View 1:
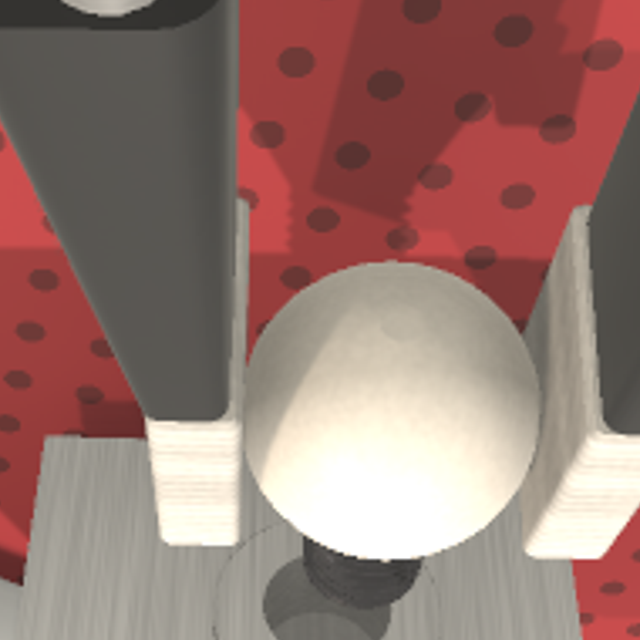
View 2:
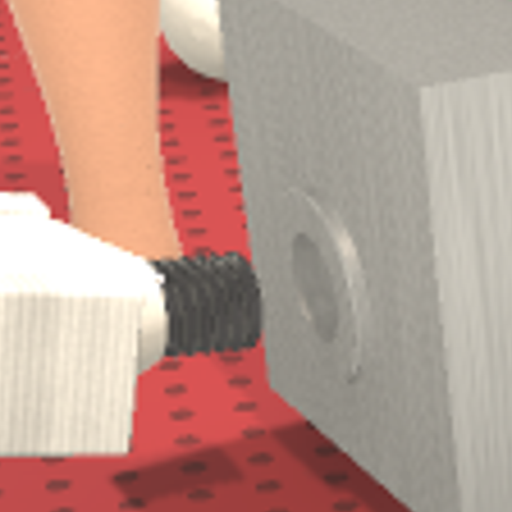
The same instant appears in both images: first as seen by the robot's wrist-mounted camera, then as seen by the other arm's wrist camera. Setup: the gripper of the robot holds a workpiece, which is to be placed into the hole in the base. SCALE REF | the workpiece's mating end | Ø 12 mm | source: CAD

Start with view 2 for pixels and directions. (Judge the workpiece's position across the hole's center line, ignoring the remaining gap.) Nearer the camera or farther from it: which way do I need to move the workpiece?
Nearer the camera.
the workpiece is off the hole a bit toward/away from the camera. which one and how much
away, 3.0 mm
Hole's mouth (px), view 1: (327, 606)
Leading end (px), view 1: (361, 557)
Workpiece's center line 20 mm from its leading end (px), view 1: (380, 453)
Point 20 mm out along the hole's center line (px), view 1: (340, 490)
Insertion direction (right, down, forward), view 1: [0.03, 0.61, 0.79]
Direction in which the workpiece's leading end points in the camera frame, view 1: [0.04, 0.51, 0.86]
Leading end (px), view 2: (245, 300)
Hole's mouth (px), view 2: (314, 287)
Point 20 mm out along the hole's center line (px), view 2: (155, 323)
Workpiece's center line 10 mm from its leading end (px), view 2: (164, 308)
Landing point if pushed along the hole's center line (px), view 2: (305, 286)
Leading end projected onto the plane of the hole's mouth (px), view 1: (355, 599)
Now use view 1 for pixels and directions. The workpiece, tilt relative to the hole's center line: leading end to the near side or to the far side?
Far side
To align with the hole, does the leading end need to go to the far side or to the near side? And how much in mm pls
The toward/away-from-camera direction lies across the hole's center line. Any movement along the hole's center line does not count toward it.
1.2 mm to the near side
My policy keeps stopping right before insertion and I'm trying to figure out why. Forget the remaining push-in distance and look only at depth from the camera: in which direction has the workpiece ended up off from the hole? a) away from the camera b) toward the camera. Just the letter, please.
a
